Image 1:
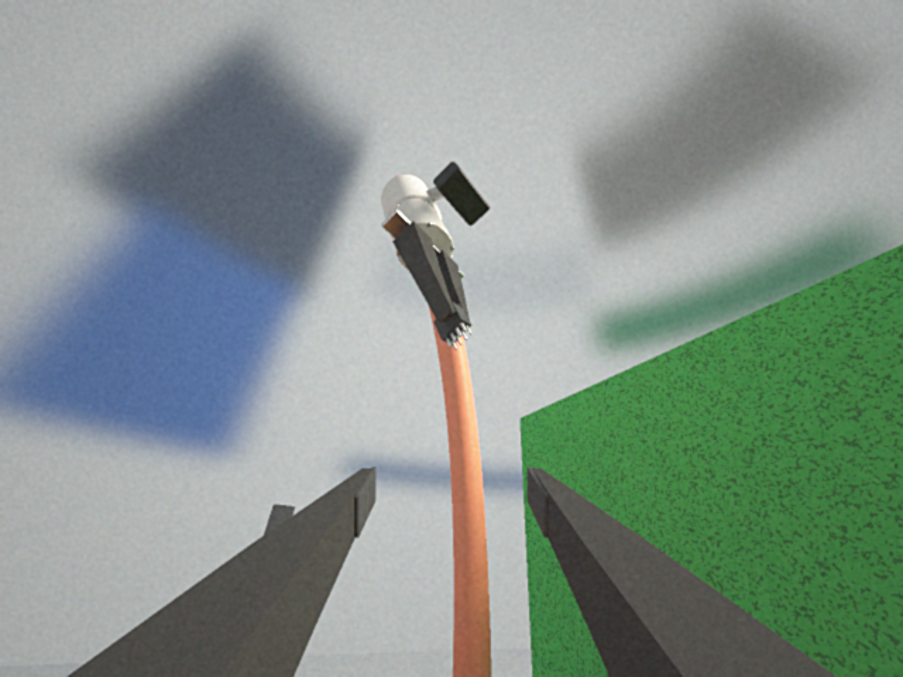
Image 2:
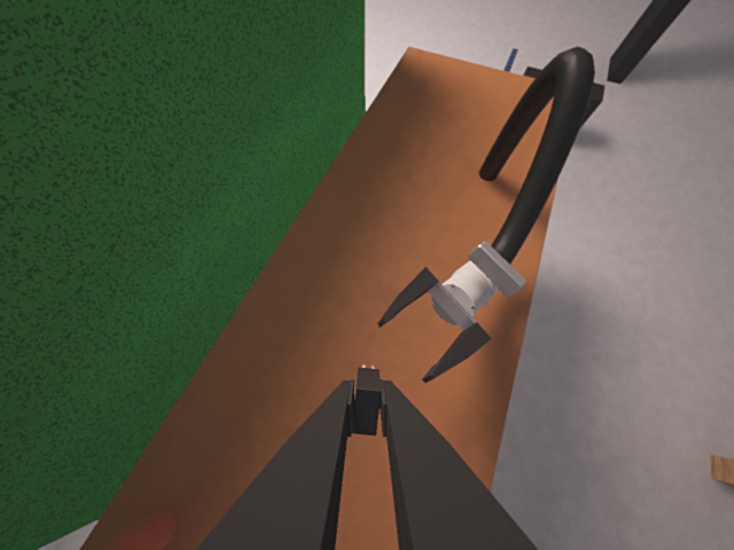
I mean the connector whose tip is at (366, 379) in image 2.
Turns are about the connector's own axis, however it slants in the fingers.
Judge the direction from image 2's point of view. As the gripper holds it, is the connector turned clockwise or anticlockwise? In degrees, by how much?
6 degrees clockwise
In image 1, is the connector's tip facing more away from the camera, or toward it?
Toward
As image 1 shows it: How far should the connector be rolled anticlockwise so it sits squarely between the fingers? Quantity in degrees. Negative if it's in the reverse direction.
-6
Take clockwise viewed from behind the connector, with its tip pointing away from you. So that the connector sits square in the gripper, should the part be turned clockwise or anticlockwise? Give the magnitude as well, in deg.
6 degrees anticlockwise
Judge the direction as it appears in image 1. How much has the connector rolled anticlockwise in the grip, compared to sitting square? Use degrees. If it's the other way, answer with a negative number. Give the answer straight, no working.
6
